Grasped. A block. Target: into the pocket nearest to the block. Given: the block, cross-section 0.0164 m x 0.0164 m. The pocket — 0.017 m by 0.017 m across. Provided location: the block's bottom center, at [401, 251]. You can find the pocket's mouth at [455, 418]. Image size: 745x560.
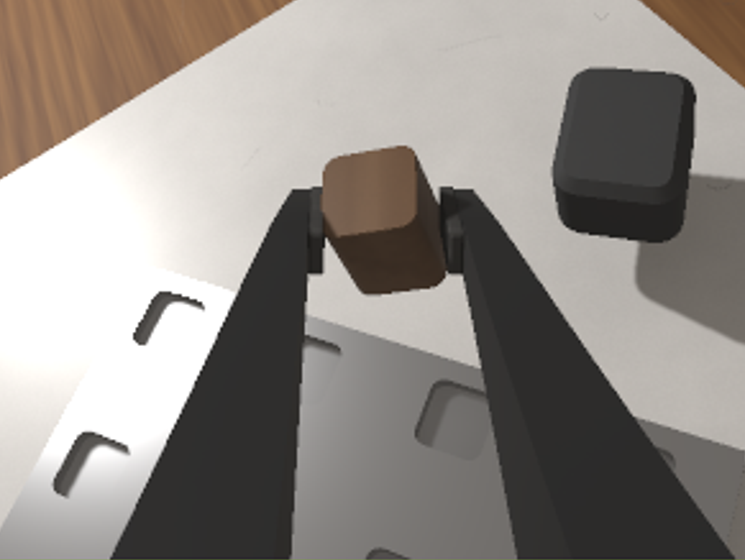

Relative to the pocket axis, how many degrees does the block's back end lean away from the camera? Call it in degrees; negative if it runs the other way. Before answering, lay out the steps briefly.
Bottom at [401, 251]
20 mm back along its center line: [368, 191]
If it were straight, that would be at [377, 193]
The difference has a component of 6.1 px further from the camera
At about 5.07 px/mm, that's 6.1 / 5.07 = 1.2 mm
Its back end leans asin(1.2 / 20) = 3° that way, so its bottom points nearer to the camera
=> 3
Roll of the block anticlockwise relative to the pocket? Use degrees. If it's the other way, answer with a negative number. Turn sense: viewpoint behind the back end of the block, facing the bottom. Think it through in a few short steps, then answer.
Across its bottom, its midline runs from [357, 258] to [446, 245]
Matched to the pocket, that would run from [361, 242] to [443, 261]
So it's rolled about 23° anticlockwise
=> 23
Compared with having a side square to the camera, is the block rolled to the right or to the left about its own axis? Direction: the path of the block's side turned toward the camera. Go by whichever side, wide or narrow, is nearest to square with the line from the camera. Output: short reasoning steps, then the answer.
Across its bottom, its midline runs from [357, 258] to [446, 245]
Square to the camera, that would run from [360, 273] to [441, 230]
So it's rolled about 23° to the left
=> Left
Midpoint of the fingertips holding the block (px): [381, 204]
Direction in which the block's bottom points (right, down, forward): [0.30, 0.60, 0.74]
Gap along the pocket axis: 82.8 mm
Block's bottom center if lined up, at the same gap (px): [384, 256]
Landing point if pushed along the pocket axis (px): [468, 415]
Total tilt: 5°
